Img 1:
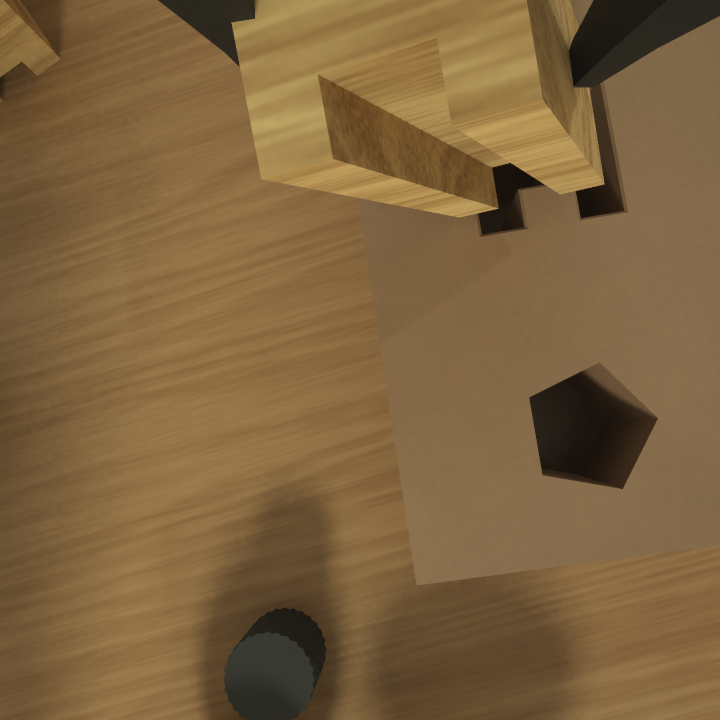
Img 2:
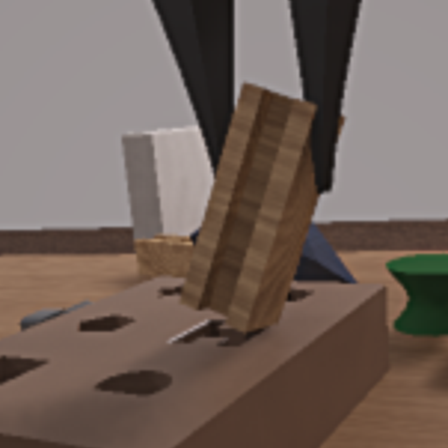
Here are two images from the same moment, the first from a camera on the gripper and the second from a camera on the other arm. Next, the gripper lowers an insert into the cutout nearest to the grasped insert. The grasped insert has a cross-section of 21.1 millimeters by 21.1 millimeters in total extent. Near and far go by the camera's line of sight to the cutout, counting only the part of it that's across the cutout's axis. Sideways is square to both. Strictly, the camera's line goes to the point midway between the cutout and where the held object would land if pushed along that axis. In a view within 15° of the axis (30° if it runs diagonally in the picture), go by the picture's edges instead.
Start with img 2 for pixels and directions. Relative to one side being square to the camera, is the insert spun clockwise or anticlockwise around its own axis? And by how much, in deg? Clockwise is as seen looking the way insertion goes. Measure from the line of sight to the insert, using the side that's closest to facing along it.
Clockwise, 25°

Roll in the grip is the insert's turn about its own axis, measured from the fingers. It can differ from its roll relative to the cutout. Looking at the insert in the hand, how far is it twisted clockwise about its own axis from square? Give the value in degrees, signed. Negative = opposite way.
-11

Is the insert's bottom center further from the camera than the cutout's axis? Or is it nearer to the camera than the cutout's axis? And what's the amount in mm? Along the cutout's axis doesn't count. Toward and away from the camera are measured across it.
Nearer, 4.0 mm

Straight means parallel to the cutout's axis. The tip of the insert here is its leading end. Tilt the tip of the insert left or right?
Right

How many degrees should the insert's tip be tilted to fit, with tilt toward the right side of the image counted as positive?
22°
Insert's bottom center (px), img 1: x=517, y=129
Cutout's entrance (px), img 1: x=540, y=154
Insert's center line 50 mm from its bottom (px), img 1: x=408, y=30
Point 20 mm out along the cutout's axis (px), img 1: x=568, y=94
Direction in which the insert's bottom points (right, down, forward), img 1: [0.38, -0.13, 0.91]
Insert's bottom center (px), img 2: x=229, y=313
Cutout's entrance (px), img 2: x=222, y=332
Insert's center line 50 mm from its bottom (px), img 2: x=284, y=136
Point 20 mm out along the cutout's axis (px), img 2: x=216, y=263
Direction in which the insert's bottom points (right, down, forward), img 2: [-0.30, 0.92, 0.24]
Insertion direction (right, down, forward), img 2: [0.07, 0.96, 0.25]
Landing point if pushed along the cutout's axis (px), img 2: x=231, y=335
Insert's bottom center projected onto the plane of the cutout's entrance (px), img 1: x=511, y=145

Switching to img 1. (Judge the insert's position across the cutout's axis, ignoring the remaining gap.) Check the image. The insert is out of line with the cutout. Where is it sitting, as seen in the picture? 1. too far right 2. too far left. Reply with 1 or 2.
2

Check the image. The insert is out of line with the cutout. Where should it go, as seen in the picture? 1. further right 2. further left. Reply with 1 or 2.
1
